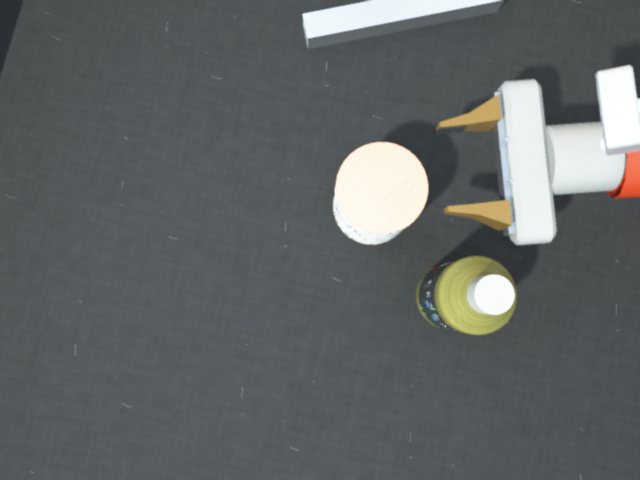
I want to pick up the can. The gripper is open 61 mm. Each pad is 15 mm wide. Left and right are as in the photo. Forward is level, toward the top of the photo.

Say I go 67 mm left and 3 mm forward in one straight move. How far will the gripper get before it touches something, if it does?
About 18 mm
